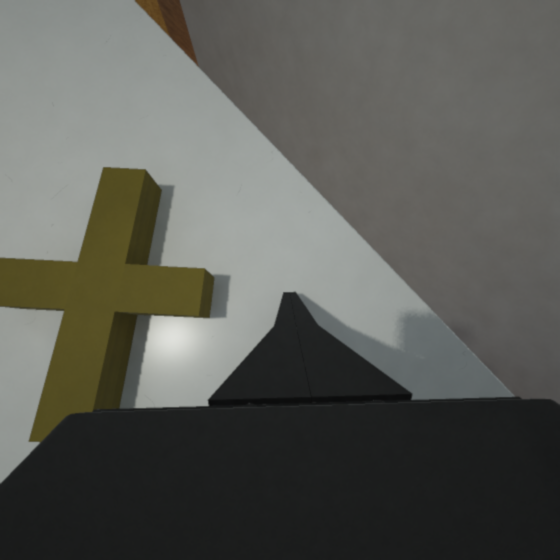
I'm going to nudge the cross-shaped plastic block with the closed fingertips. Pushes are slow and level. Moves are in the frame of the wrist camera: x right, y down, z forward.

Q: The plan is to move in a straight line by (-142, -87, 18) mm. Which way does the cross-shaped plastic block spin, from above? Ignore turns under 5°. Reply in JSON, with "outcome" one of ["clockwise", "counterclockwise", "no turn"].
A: {"outcome": "counterclockwise"}

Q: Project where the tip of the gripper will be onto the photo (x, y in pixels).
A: (105, 188)

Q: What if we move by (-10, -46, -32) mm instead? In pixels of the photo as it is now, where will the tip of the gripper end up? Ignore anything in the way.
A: (273, 224)

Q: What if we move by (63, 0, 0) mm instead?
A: (380, 302)
